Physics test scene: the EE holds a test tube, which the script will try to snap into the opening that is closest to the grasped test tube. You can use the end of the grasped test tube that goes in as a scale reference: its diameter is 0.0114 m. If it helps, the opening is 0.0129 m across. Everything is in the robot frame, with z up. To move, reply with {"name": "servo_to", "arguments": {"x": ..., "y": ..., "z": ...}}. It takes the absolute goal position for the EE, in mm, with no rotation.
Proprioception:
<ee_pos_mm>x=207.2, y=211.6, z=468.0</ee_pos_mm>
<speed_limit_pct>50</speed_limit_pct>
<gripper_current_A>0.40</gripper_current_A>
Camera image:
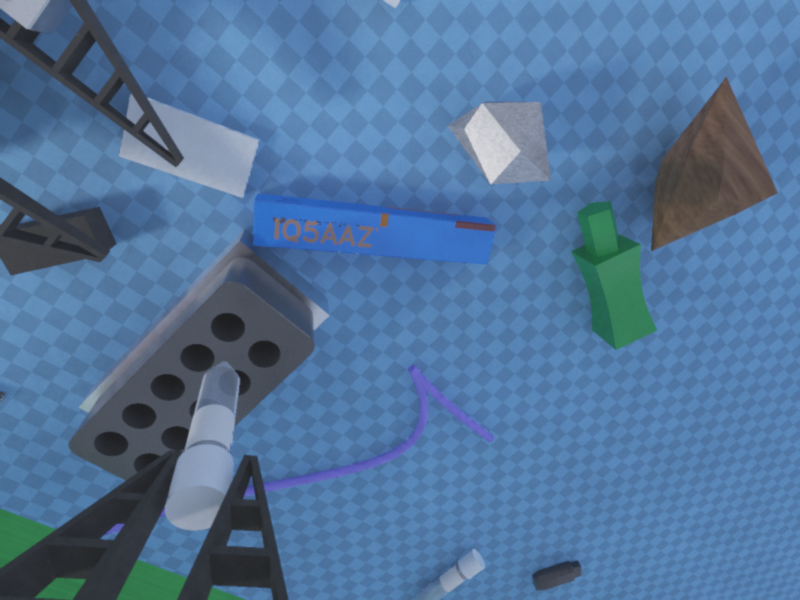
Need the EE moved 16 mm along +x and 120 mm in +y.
{"name": "servo_to", "arguments": {"x": 223.2, "y": 331.6, "z": 468.0}}

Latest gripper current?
0.40 A

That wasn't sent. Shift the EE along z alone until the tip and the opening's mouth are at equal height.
{"name": "servo_to", "arguments": {"x": 207.2, "y": 211.6, "z": 442.5}}
